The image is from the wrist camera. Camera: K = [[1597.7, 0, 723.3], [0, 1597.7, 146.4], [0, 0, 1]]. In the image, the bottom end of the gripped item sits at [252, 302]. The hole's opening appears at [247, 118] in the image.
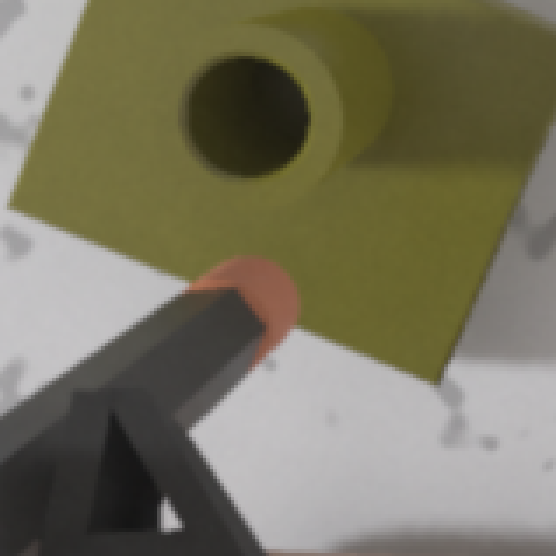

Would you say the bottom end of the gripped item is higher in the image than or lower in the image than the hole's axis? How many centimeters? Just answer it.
Lower, 1.67 cm

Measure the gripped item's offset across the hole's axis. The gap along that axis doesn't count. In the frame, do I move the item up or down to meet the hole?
up

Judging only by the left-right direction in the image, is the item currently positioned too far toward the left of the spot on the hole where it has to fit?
No

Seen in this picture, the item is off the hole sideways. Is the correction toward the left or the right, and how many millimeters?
Toward the left, 1.7 mm

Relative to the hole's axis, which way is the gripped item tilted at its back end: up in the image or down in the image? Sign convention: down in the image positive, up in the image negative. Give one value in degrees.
-1

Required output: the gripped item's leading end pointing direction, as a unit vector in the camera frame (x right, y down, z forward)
[-0.02, -0.13, 0.99]

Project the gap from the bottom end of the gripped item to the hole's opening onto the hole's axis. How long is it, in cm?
0.72 cm

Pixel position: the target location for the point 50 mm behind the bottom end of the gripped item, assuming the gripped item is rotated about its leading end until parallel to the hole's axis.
[48, 489]

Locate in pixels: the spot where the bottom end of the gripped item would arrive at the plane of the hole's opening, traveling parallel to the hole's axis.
[271, 284]
